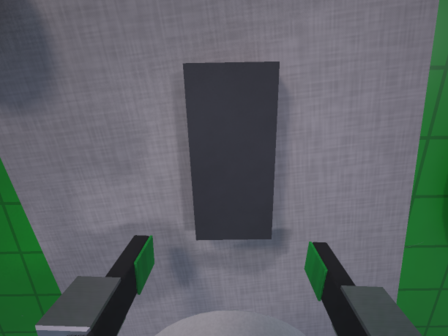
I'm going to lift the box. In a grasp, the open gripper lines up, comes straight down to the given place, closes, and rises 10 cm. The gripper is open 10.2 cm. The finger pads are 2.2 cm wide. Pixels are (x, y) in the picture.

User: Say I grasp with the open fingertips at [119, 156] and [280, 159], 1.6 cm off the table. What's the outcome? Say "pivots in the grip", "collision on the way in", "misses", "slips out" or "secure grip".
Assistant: secure grip
